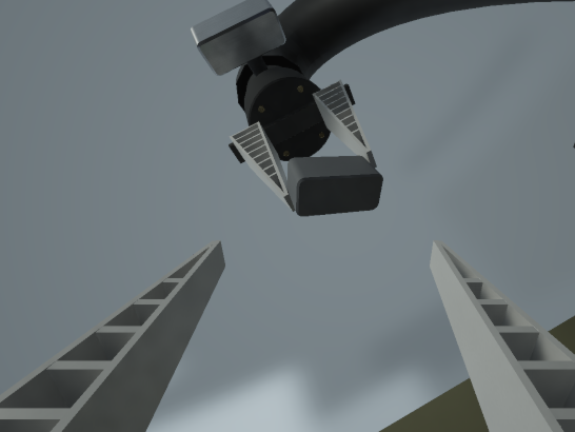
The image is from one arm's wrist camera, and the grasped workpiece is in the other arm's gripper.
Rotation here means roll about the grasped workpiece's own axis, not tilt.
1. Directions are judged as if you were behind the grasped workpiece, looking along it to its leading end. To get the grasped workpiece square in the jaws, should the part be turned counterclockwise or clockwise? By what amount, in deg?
clockwise, 28 degrees
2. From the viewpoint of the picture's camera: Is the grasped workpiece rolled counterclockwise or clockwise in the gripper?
clockwise
